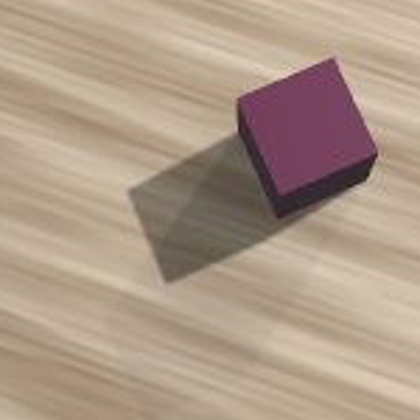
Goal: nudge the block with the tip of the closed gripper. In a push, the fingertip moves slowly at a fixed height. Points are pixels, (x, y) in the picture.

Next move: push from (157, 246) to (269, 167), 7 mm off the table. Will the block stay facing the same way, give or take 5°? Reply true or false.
true
